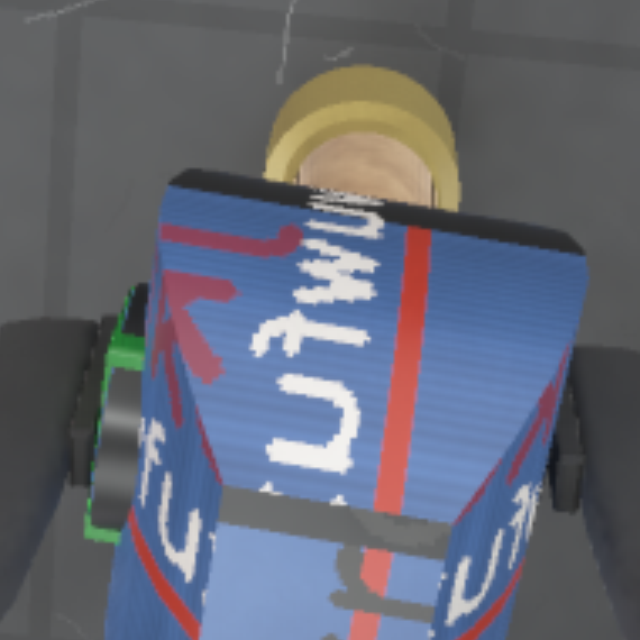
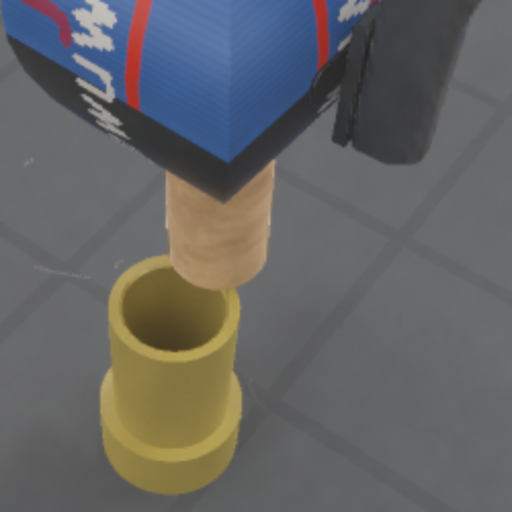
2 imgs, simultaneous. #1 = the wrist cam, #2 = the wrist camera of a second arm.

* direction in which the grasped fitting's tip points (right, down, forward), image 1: [0.06, -0.33, 0.94]
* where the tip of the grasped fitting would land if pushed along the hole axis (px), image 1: (364, 194)
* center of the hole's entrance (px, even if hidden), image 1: (359, 295)
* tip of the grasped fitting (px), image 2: (217, 252)
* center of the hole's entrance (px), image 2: (174, 306)
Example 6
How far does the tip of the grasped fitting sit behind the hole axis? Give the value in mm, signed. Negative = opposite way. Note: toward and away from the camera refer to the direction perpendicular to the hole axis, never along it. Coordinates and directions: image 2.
+8.9
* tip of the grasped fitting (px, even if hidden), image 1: (364, 195)
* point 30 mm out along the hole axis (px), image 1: (355, 480)
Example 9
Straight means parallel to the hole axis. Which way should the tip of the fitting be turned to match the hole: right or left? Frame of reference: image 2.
Left
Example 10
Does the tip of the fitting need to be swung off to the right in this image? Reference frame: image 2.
No.
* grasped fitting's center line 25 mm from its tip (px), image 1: (348, 334)
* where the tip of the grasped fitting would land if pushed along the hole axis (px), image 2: (217, 254)
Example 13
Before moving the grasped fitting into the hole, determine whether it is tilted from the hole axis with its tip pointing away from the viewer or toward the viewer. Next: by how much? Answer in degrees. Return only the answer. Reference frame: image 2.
0 degrees
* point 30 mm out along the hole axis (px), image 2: (180, 135)
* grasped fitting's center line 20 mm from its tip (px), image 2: (220, 142)
